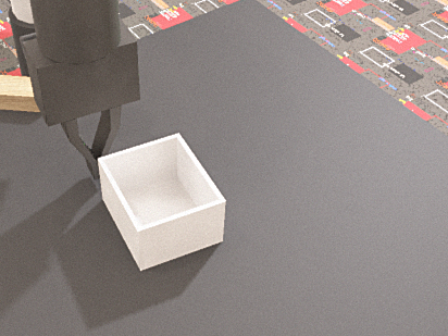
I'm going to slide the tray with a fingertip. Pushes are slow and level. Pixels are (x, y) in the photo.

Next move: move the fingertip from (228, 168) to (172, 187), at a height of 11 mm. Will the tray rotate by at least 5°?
Yes.
